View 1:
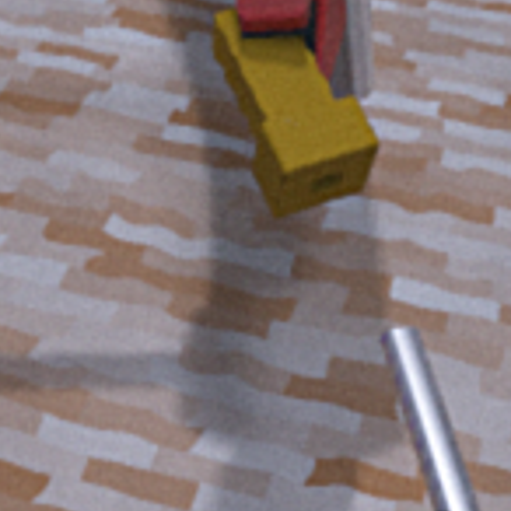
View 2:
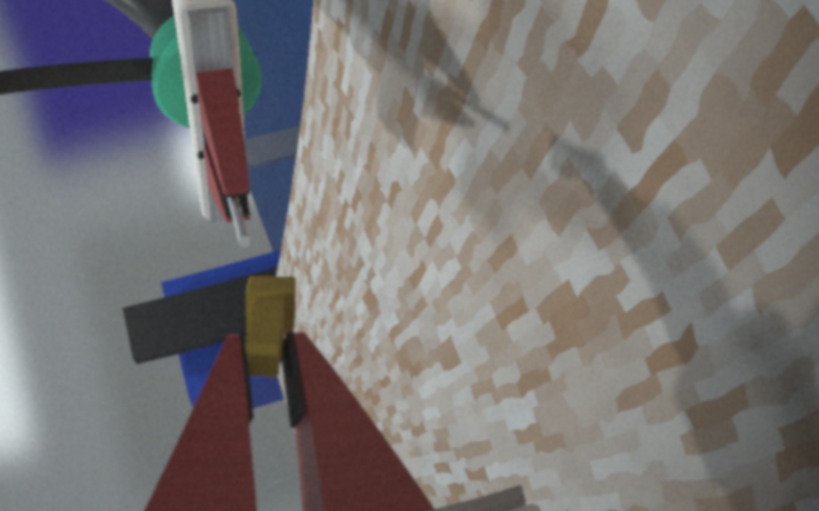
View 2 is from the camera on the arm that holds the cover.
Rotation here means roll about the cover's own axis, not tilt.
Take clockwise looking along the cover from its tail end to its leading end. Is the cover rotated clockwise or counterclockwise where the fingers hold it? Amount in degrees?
7.1 degrees counterclockwise
